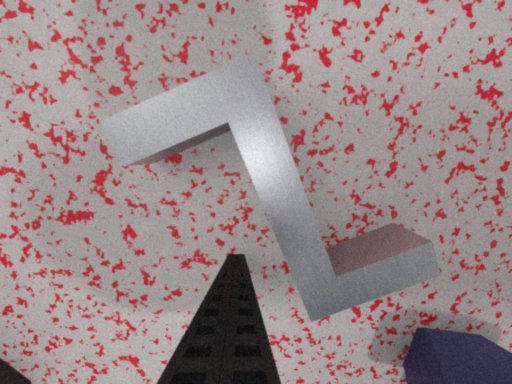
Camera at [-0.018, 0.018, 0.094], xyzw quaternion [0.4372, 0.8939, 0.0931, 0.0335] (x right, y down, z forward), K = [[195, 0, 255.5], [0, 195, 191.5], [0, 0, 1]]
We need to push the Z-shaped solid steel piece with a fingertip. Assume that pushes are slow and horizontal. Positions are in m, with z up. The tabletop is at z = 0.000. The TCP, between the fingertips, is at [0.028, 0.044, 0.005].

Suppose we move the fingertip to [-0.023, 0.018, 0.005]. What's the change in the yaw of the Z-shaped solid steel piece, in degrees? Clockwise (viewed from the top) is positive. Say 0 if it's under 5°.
11

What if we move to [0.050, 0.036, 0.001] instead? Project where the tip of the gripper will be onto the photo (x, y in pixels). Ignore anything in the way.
[200, 276]

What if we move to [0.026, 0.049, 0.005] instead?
[246, 261]
